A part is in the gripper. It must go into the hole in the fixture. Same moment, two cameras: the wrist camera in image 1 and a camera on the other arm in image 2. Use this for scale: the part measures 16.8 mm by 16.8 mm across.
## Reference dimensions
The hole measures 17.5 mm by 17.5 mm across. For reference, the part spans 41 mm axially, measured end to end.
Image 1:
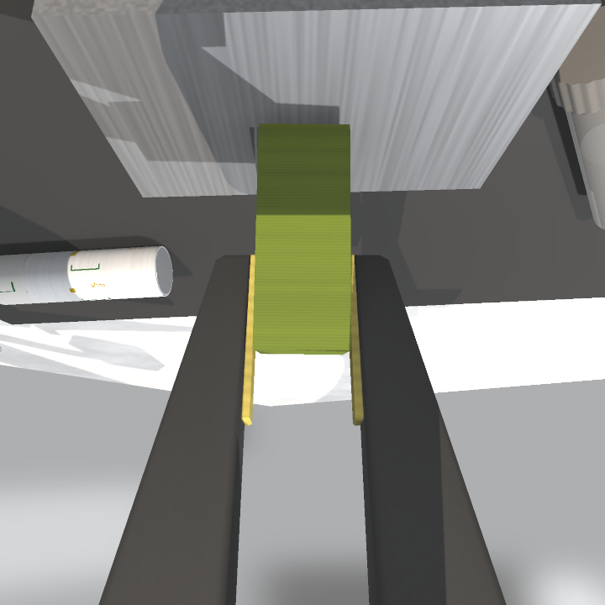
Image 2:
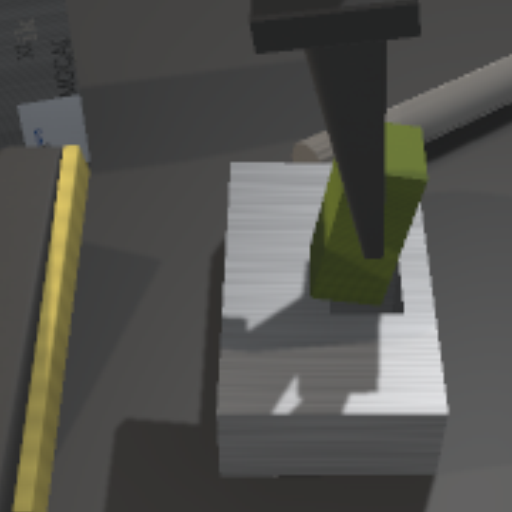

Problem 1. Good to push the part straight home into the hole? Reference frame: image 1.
No. Tilt the part's tail end 2.4° right and 9.1° toward the camera, pivoting on its leading end. Shift the part 2 mm left and 5 mm away from the camera. Then push it straight in.
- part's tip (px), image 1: (304, 146)
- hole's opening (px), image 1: (294, 153)
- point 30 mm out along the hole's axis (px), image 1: (298, 285)
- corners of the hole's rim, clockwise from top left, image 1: (249, 127), (338, 125), (333, 175), (257, 177)
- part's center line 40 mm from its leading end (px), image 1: (302, 344)
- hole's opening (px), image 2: (365, 286)
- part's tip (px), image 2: (344, 275)
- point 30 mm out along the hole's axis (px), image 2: (374, 193)
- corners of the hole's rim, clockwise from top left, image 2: (327, 260), (398, 260), (404, 314), (329, 313)
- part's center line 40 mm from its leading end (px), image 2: (384, 152)
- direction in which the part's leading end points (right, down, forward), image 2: [-0.21, 0.67, 0.72]
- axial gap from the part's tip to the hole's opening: 2 mm
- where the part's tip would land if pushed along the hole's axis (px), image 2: (344, 280)
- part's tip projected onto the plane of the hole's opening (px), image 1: (304, 138)
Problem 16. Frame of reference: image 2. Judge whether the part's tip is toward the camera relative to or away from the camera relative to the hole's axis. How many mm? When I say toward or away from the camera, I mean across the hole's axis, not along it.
away, 1 mm
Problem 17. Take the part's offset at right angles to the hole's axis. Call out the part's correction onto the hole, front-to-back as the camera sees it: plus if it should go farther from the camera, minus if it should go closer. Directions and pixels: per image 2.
-1 mm
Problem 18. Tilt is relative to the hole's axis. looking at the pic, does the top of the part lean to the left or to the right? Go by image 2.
right
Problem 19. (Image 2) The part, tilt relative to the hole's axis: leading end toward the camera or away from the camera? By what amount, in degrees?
away, 1.3°
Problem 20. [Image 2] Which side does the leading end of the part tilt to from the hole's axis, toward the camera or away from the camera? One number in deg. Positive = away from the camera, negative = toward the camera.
1.3
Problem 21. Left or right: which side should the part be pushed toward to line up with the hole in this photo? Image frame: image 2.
right
